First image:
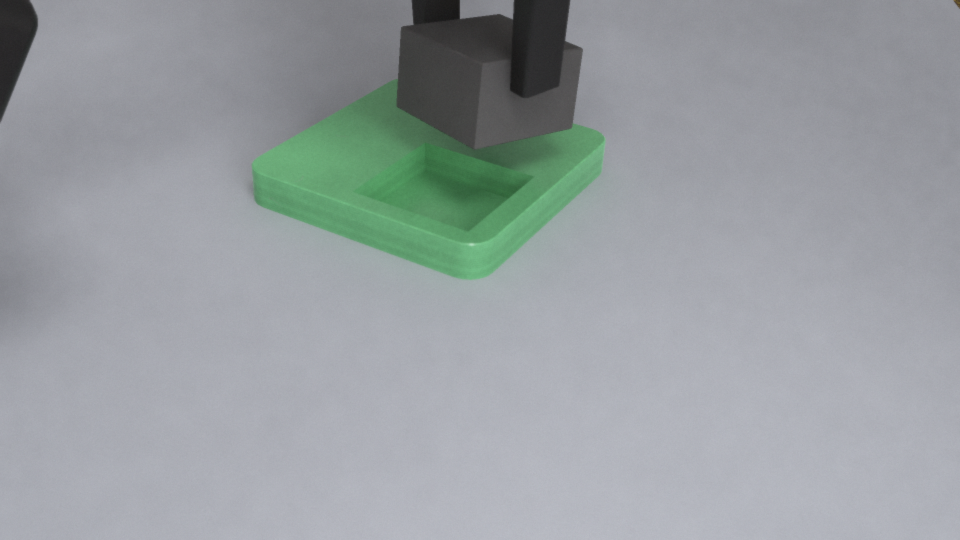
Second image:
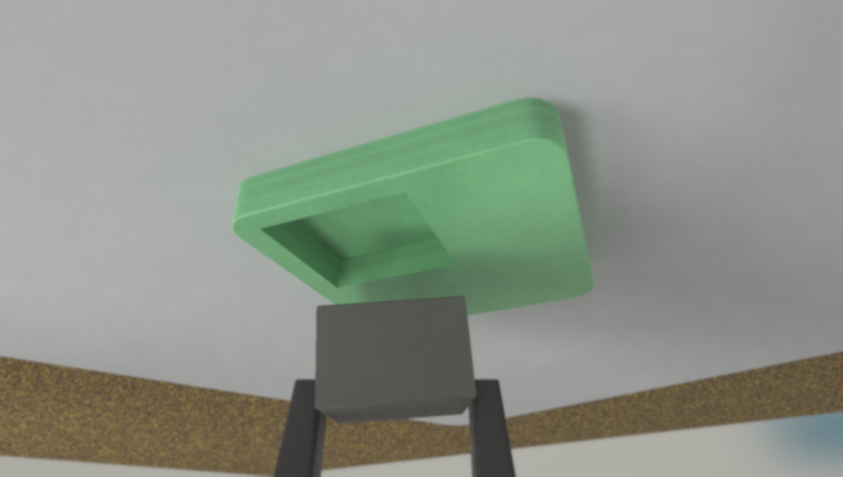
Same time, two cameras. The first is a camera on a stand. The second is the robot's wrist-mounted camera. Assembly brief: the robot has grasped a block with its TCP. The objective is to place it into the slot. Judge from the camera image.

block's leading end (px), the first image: [483, 118]
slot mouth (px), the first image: [445, 184]
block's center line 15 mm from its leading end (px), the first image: [489, 59]
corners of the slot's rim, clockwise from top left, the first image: [352, 191], [425, 142], [534, 176], [468, 231]
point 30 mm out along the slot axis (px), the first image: [449, 66]
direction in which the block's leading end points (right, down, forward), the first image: [-0.09, 0.88, 0.47]
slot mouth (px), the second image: [365, 247]
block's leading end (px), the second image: [394, 320]
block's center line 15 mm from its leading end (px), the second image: [397, 386]
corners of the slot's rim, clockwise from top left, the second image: [259, 228], [404, 192], [456, 264], [337, 288]
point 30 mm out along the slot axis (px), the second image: [362, 386]
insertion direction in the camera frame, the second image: [-0.03, -0.87, 0.50]
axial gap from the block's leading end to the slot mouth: 11.1 mm
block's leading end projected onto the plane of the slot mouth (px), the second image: [394, 277]
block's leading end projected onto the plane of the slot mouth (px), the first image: [481, 158]
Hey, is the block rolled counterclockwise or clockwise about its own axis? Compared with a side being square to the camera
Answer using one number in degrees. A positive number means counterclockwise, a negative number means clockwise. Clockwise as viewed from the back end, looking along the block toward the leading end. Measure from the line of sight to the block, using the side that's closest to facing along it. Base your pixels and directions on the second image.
2
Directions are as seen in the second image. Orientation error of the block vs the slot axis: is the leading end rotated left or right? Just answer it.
left
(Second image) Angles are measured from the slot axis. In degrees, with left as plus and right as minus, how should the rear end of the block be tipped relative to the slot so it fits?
+3°
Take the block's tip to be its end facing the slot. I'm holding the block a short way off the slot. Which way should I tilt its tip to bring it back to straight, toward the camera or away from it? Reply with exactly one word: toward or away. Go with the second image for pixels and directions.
away
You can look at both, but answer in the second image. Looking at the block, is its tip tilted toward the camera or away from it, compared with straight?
toward
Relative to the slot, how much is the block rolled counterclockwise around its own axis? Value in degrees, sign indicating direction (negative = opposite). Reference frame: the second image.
-21
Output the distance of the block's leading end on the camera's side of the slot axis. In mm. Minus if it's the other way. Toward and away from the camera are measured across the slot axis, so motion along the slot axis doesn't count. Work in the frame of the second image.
-15.1
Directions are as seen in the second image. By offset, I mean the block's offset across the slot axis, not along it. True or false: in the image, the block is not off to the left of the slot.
True
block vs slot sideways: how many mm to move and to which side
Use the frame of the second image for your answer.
6.6 mm, left
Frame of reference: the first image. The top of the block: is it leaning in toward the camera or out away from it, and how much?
Out away from the camera, 5 degrees
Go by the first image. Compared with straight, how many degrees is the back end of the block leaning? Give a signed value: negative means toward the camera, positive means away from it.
+5°
